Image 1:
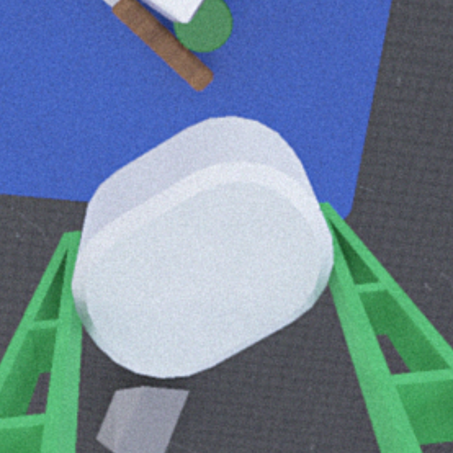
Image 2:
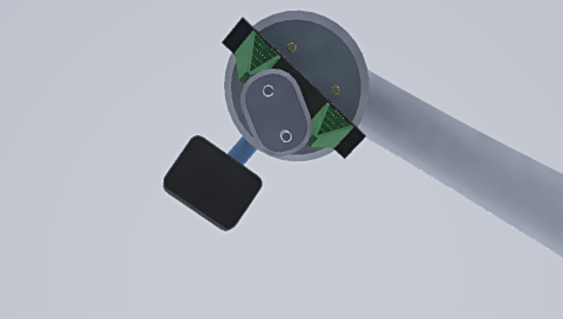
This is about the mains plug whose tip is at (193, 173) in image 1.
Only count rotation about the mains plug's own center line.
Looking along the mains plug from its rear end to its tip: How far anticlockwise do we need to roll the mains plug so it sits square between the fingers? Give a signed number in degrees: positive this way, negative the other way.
-26
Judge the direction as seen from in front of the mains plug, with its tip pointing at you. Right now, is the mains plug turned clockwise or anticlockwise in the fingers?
Clockwise
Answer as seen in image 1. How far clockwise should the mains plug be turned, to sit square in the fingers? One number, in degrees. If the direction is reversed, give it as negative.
26
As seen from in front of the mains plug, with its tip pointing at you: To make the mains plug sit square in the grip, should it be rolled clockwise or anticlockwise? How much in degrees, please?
Anticlockwise, 26°
